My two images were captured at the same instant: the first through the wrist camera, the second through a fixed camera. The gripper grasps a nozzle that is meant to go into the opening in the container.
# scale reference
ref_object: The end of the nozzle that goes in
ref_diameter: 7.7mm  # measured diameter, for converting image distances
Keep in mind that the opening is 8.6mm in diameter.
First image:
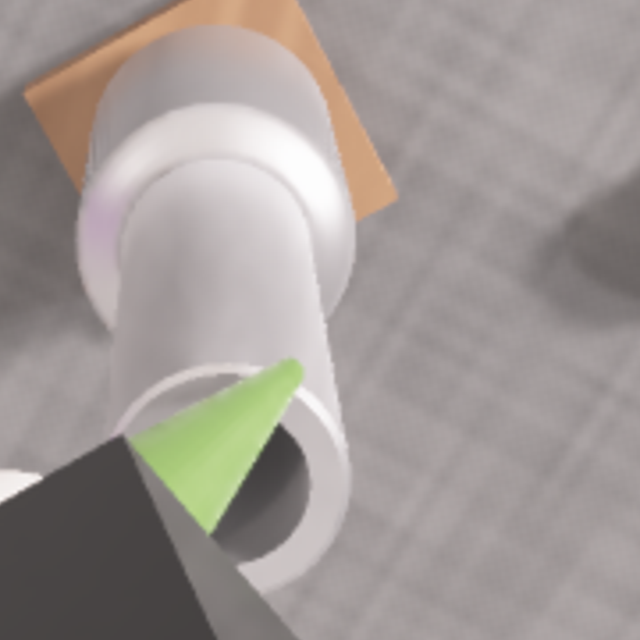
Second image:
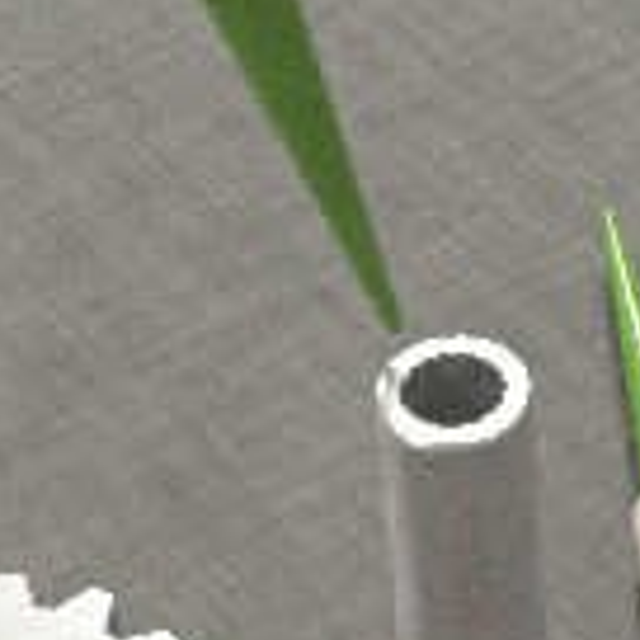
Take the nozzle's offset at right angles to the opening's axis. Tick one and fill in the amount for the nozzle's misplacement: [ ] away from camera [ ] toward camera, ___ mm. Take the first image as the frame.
Toward camera, 6.1 mm
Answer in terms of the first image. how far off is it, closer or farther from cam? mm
closer, 6.1 mm
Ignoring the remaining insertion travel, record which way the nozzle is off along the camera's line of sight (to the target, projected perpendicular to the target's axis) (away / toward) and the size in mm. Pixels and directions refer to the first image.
Toward, 6.1 mm
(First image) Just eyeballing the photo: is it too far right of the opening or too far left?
It's too far right.
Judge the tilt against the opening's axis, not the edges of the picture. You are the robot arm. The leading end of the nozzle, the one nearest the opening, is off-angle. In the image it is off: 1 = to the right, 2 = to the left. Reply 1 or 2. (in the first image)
1
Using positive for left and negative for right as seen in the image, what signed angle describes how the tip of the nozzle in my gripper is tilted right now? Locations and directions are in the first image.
-12°
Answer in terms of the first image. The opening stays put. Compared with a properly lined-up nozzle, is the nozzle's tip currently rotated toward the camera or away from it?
The tip is rotated 7° away from the camera.
